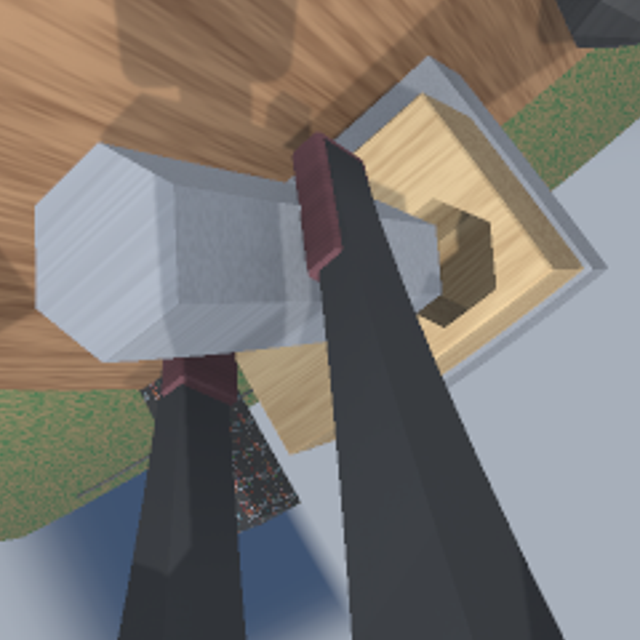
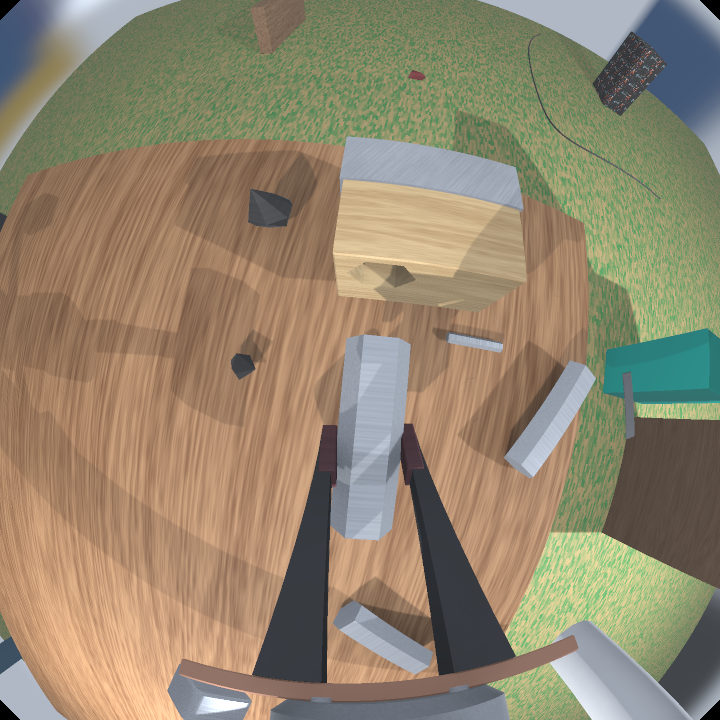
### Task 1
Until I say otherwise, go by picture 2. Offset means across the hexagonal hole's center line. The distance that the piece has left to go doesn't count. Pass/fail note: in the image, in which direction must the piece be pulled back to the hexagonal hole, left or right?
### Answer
Left
